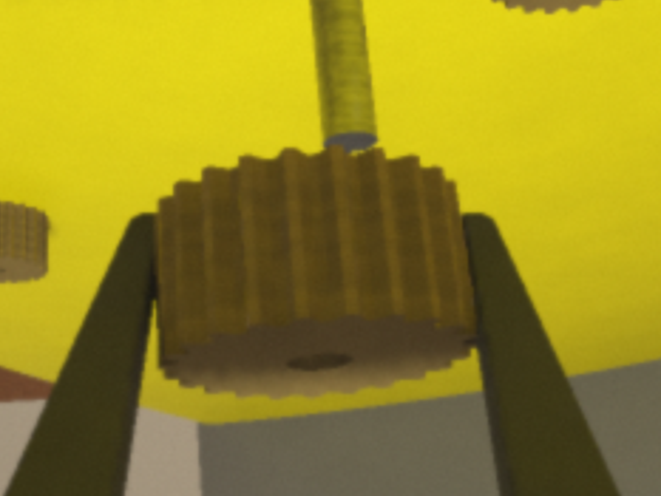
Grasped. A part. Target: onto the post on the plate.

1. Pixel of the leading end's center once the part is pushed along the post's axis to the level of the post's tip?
(299, 129)
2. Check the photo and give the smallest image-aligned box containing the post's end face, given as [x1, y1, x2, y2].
[322, 131, 378, 152]
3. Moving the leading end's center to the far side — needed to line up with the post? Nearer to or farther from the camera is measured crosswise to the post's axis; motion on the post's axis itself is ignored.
Yes
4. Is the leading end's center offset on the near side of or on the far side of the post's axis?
Near side
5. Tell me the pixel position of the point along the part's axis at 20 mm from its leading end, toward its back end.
(319, 355)
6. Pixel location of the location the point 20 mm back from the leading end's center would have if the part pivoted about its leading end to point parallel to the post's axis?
(318, 357)
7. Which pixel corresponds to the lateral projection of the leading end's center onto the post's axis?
(358, 222)
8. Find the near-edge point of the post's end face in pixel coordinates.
(350, 132)
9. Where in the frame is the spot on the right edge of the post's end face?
(378, 139)
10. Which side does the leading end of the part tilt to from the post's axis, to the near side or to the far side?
Far side
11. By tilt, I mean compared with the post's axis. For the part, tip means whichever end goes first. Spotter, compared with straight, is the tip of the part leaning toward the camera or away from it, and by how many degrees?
Away from the camera, 5°
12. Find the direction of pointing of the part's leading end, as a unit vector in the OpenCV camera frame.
[-0.08, -0.82, 0.57]
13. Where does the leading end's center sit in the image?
(306, 211)
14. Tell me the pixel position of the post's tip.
(350, 142)
